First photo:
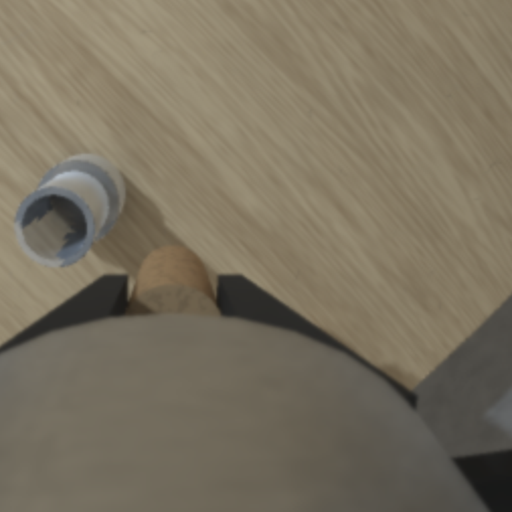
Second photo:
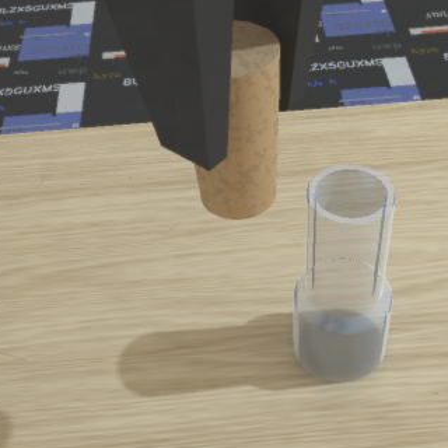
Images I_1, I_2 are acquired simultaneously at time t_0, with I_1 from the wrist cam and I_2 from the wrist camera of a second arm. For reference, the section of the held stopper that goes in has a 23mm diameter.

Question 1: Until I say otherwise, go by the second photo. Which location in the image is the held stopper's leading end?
[238, 193]

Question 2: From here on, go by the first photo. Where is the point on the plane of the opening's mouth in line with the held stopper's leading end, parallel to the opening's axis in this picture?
[172, 259]

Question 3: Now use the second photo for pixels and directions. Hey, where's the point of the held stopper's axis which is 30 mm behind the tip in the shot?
[231, 102]

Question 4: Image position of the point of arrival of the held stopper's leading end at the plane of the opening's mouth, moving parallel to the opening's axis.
[242, 251]

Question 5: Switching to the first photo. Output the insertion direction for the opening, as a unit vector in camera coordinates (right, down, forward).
[0.00, -0.19, 0.98]

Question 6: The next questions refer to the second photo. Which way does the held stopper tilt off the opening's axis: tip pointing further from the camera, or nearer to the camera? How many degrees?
0 deg

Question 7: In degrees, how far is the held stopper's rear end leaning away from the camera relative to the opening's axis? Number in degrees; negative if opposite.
0

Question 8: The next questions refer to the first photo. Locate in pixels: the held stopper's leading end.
[172, 278]

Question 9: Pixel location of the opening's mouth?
[54, 227]

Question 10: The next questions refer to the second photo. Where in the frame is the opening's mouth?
[350, 192]

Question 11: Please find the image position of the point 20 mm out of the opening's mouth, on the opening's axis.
[354, 143]

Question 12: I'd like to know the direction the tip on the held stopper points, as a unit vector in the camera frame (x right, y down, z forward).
[0.04, 0.65, 0.76]

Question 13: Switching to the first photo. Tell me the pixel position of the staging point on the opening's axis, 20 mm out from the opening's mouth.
[42, 240]

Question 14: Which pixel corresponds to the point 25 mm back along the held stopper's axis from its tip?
[172, 305]

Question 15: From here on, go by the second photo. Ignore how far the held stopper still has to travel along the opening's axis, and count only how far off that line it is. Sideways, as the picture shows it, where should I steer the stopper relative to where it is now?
Further right

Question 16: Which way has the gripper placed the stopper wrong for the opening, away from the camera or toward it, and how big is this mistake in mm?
Toward the camera, 26.1 mm.

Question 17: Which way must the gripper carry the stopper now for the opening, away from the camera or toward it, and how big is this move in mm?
Away from the camera, 26.1 mm.
